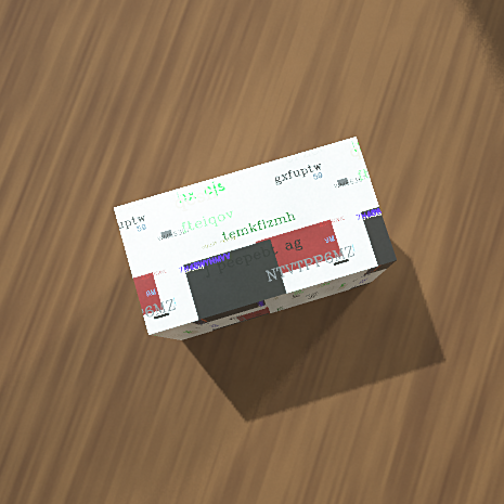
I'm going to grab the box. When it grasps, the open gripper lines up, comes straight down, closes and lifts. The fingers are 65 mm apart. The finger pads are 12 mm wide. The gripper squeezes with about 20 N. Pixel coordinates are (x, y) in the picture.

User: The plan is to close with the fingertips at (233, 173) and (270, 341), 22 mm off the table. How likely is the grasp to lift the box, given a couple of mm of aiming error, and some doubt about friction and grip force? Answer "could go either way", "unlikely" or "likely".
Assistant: likely
